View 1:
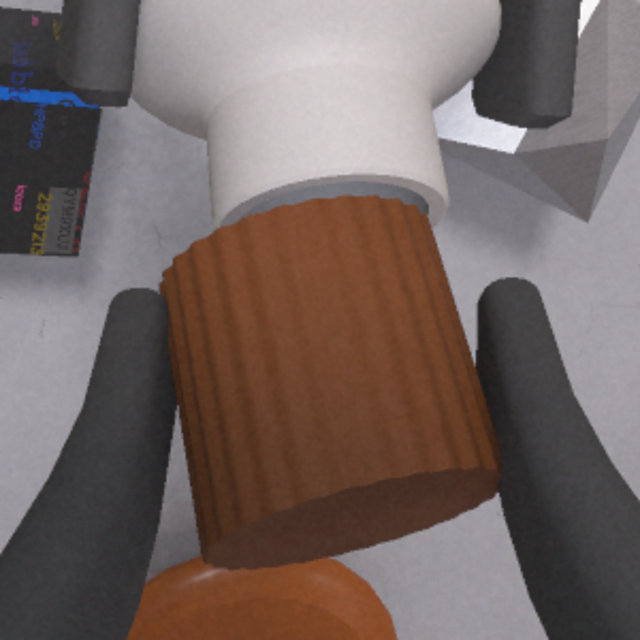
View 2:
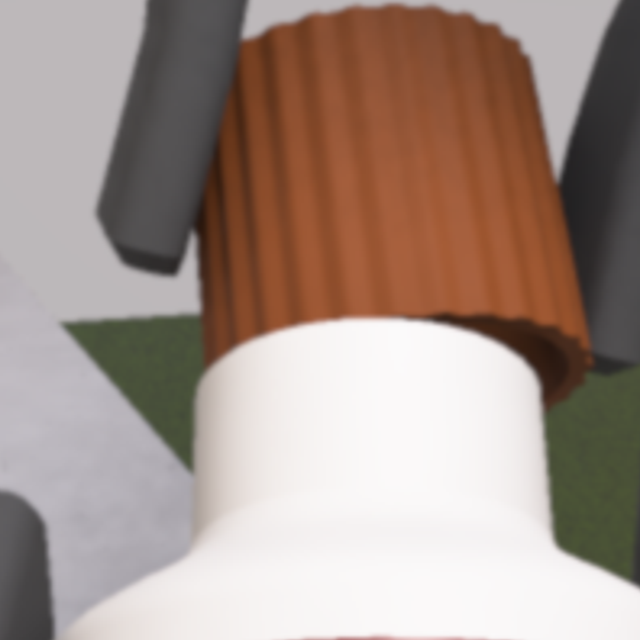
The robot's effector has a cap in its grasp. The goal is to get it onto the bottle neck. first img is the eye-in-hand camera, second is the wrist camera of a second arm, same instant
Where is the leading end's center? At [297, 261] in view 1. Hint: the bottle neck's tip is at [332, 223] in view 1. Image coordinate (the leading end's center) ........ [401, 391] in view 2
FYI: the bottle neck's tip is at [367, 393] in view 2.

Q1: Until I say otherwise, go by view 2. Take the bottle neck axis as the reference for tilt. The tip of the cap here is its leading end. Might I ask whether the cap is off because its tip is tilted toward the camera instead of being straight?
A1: No
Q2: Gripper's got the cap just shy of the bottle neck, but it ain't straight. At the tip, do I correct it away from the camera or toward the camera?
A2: Toward
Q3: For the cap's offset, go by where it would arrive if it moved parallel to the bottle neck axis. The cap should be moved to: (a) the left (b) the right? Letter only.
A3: a
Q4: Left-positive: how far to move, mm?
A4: 2.6 mm
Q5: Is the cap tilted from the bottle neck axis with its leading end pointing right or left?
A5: Right
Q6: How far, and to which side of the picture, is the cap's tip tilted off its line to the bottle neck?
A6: 5.6° to the right
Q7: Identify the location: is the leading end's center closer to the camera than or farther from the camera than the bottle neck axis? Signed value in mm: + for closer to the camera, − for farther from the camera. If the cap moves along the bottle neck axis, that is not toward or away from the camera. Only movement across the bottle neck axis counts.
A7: -5.2
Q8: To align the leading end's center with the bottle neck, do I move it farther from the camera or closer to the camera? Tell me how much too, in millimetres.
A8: Closer, 5.2 mm
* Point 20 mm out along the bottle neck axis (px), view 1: [357, 412]
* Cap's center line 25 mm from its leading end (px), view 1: [353, 498]
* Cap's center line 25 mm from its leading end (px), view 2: [362, 118]
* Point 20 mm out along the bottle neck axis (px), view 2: [361, 169]
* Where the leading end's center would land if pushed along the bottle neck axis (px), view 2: [402, 419]
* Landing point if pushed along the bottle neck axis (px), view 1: [294, 240]
